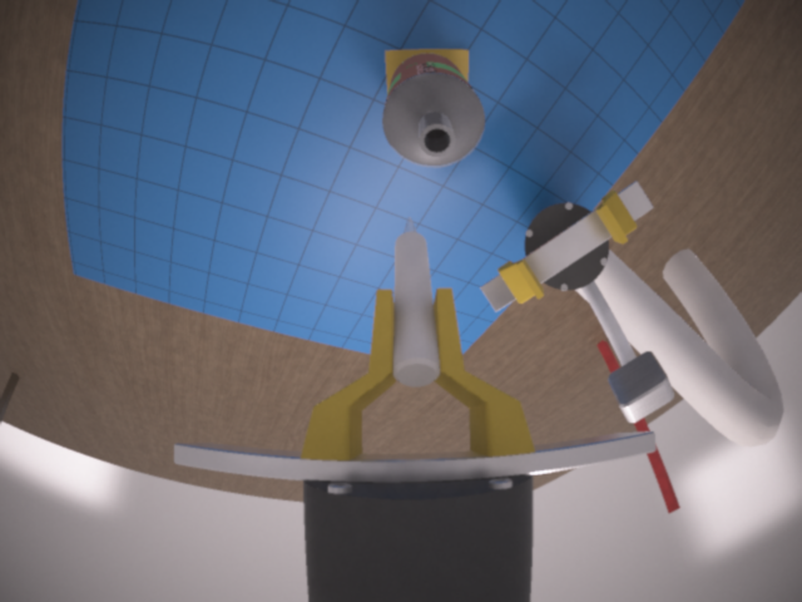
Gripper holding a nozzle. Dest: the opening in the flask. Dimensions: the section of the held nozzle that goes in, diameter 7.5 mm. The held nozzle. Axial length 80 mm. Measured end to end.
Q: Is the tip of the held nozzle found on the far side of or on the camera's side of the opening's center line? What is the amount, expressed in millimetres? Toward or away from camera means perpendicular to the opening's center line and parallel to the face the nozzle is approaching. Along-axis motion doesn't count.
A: Far side, 19.2 mm
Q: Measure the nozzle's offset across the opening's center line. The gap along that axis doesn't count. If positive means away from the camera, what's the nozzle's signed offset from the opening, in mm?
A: +19.2 mm
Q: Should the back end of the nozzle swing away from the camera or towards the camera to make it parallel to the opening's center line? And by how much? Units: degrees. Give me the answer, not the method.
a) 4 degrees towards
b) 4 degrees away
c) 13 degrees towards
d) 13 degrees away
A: b
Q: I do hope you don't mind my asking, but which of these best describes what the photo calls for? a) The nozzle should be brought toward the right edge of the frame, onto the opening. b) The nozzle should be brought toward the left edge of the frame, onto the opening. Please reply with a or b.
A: a
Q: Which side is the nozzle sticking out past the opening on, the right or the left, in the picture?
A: left
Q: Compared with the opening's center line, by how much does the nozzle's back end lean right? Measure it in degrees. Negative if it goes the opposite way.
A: 2
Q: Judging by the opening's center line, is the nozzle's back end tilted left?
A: No
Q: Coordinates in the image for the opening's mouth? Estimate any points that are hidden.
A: (437, 140)
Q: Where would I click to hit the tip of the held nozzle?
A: (409, 218)
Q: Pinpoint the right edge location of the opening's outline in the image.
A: (450, 140)
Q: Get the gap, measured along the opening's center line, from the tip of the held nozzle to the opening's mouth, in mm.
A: 38.1 mm
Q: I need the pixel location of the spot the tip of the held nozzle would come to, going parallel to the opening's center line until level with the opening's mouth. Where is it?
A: (409, 177)
